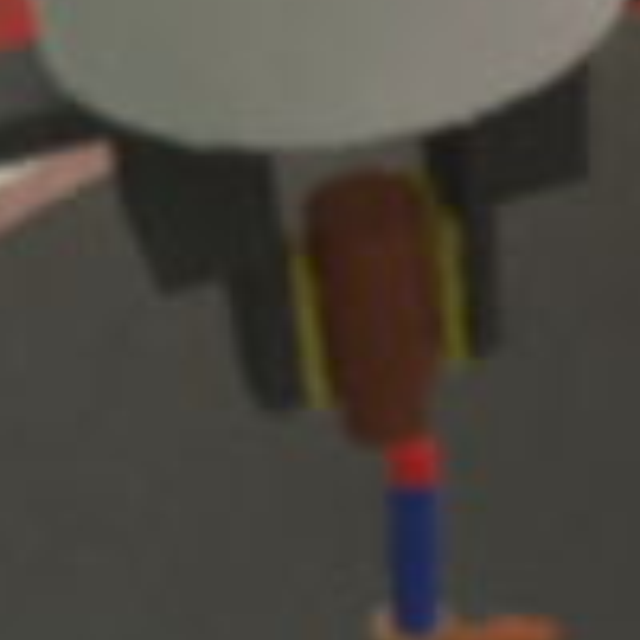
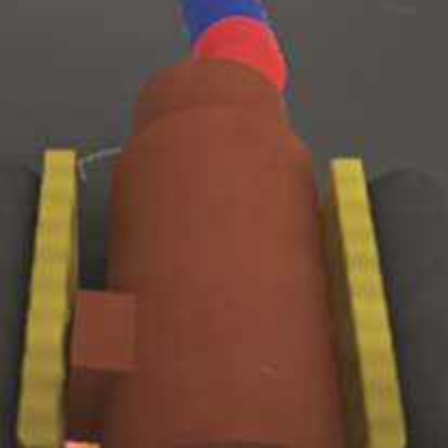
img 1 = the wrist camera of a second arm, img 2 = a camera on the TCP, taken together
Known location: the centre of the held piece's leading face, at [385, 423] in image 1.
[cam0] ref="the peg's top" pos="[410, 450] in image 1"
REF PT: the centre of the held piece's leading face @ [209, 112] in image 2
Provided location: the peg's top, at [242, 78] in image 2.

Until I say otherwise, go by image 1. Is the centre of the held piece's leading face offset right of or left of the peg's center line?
left
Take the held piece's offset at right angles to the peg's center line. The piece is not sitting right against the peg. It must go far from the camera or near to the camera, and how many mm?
Far from the camera, by 1.0 mm.
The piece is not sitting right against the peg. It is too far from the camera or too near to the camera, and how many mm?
Too near to the camera, by 1.0 mm.
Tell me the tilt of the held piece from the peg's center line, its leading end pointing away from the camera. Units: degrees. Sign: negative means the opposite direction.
9
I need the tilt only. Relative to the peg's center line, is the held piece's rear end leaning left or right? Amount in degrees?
4° left
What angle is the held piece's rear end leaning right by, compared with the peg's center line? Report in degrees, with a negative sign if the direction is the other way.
-4
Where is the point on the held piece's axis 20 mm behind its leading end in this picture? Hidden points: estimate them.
[373, 311]
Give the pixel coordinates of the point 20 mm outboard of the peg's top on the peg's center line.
[408, 331]
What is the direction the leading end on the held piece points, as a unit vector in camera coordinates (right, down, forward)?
[0.09, 0.65, 0.75]
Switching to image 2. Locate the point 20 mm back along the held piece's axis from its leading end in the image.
[217, 295]
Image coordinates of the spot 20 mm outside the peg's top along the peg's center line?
[286, 222]
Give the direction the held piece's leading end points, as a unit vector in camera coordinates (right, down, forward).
[0.02, -0.67, 0.75]
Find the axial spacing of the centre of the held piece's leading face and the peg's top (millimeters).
5.5
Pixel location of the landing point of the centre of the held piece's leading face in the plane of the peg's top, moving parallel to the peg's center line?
[200, 77]
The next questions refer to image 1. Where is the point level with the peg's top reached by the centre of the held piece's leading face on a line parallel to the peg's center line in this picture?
[386, 454]
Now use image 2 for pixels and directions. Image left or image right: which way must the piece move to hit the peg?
Image right
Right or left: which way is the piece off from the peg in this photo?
It's off to the left.
